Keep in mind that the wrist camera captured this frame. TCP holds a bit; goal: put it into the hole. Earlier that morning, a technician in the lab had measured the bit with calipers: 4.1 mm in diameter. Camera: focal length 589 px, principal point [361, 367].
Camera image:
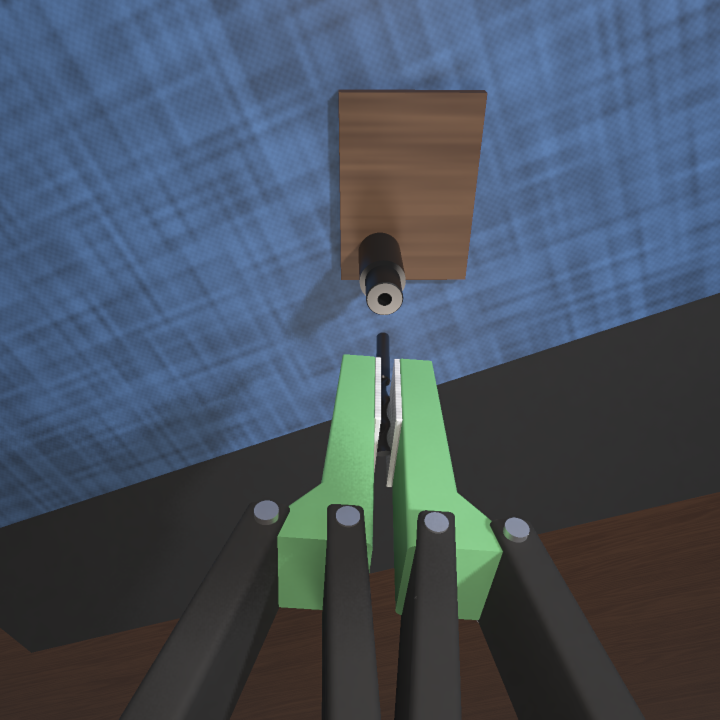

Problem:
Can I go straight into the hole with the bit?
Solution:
Not yet. Tilt the bit's rear end 3° right, pivoting on its leading end. Shift the bit 2 mm right and 1 mm away from the camera. Then push it straight in.
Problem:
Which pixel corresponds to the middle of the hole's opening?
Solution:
[384, 299]
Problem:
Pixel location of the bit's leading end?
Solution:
[382, 337]
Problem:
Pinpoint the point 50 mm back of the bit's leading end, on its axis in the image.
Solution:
[383, 448]
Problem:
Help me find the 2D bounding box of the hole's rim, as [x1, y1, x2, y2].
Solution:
[377, 292, 392, 305]
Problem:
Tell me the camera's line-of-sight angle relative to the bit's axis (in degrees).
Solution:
33°
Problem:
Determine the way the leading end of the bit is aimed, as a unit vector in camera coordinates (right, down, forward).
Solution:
[0.03, -0.59, 0.80]
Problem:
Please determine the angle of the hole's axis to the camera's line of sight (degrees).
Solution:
28°
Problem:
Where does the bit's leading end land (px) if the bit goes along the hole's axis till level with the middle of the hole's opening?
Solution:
[379, 298]
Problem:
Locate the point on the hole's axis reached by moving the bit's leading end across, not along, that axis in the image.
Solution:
[389, 338]
